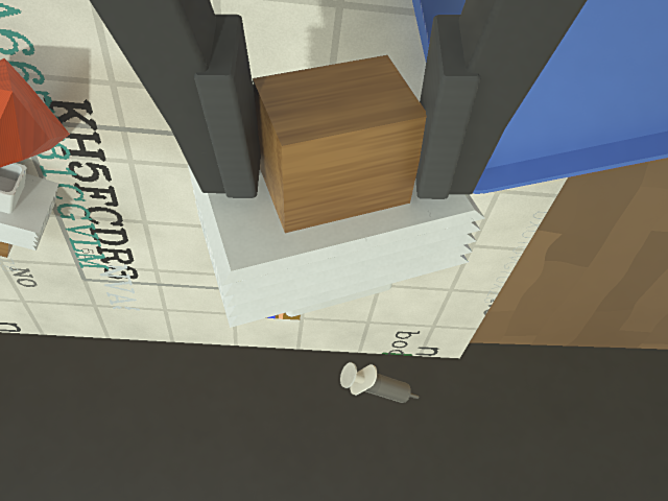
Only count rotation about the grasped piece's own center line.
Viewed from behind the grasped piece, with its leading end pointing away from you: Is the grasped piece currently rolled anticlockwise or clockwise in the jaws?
Anticlockwise
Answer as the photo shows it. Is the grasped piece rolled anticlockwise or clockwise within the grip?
Anticlockwise
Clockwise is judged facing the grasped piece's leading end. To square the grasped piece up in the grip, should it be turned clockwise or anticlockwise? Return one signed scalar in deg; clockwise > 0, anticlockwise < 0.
-20
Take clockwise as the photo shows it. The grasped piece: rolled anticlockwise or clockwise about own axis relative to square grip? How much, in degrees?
20 degrees anticlockwise
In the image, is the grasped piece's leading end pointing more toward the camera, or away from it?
Away
